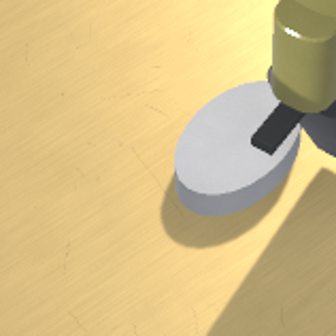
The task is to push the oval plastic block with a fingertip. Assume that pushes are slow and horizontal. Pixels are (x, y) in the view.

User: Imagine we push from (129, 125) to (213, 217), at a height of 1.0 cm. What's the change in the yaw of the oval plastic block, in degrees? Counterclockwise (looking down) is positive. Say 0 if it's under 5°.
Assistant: 32
